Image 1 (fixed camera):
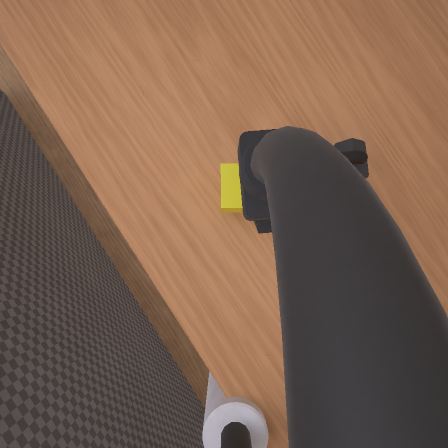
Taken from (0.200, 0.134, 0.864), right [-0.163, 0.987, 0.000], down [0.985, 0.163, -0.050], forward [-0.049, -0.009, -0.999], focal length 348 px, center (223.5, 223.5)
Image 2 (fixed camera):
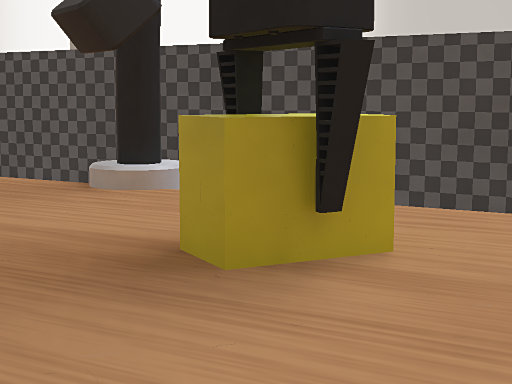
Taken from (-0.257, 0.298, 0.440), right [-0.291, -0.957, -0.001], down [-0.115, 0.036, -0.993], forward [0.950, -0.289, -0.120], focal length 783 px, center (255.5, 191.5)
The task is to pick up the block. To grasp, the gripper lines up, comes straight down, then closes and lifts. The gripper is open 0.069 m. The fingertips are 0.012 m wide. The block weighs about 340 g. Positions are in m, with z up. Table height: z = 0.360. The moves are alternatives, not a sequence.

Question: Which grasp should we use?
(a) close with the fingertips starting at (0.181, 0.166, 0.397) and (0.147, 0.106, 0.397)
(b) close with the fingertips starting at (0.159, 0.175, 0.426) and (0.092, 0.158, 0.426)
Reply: (b)

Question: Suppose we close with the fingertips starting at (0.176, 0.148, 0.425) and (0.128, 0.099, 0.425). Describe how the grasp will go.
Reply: It slips out as the fingers close.

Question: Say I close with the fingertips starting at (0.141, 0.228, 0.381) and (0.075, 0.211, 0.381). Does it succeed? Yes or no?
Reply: No
